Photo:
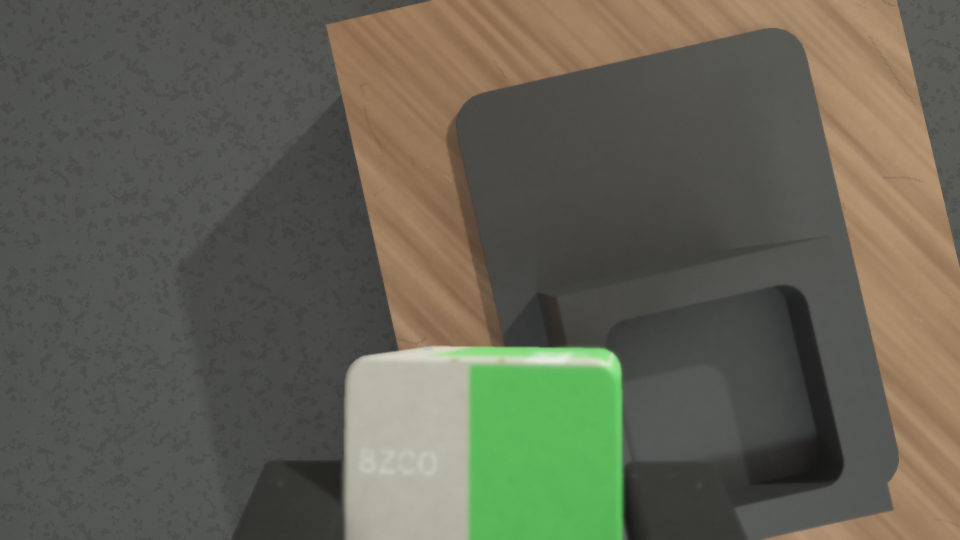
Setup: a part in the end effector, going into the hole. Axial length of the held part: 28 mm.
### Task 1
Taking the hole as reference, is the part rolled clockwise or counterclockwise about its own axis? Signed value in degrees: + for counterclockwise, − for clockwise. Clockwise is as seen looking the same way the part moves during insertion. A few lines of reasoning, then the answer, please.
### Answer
Across its leading end, its midline runs from [415, 449] to [617, 456]
Matched to the hole, that would run from [417, 471] to [614, 433]
So it's rolled about 13° clockwise
Answer: -13

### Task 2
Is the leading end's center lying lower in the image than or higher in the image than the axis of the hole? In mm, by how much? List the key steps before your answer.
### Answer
Leading end at [514, 452], hole at [724, 403]
Gap along the axis ≈ 8.2 mm
Pushed straight in, it lands at [512, 440]
Its miss has a component of 37.8 px down in the image
Scale that way ≈ 6.97 px/mm
Offset = 37.8 / 6.97 = 5.4 mm
Answer: 5.4 mm lower

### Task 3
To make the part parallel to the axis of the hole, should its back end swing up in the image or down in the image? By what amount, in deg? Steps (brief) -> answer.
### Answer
Leading end at [514, 452]
20 mm back along its center line: [490, 483]
If it were straight, that would be at [520, 493]
The difference has a component of 9.0 px up in the image
At about 9.23 px/mm, that's 9.0 / 9.23 = 1.0 mm
Its back end leans asin(1.0 / 20) = 3° that way, so its leading end points down in the image
Answer: 3 degrees down

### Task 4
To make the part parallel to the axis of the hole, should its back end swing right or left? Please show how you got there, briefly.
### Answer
Leading end at [514, 452]
20 mm back along its center line: [490, 483]
If it were straight, that would be at [520, 493]
The difference has a component of 29.6 px left
At about 9.2 px/mm, that's 29.6 / 9.2 = 3.2 mm
Its back end leans asin(3.2 / 20) = 9° that way, so its leading end points right
Answer: right
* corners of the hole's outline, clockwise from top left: [600, 324], [802, 279], [849, 482], [646, 527]
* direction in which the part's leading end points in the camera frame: [0.17, 0.06, 0.98]
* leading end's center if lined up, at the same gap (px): [742, 412]
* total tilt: 10 degrees
